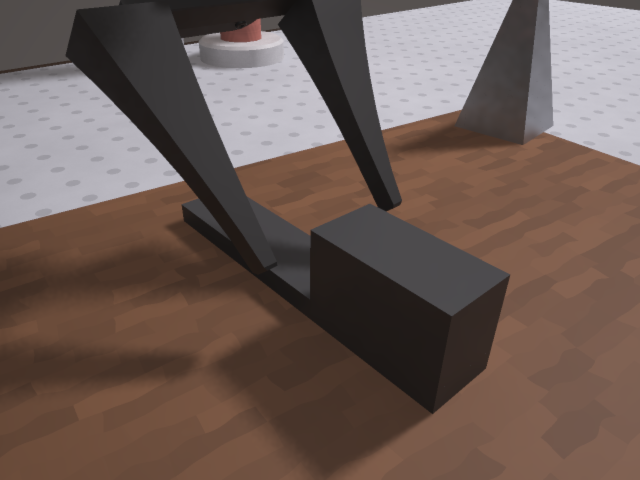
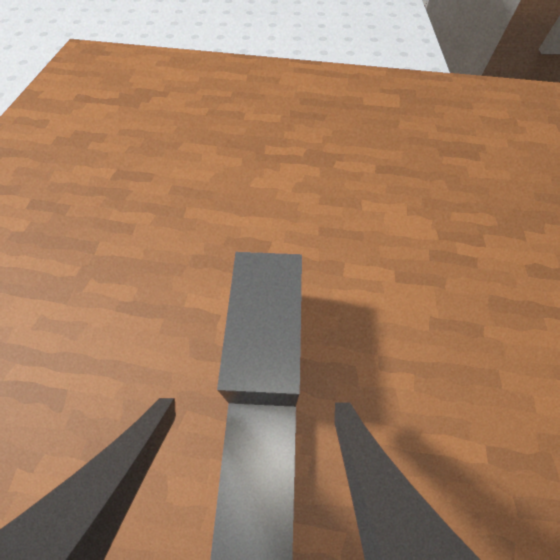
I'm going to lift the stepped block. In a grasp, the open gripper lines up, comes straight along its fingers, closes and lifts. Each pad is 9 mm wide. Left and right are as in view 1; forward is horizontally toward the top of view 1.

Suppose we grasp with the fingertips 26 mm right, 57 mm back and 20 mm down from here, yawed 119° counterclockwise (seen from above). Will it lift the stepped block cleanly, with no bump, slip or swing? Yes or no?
No
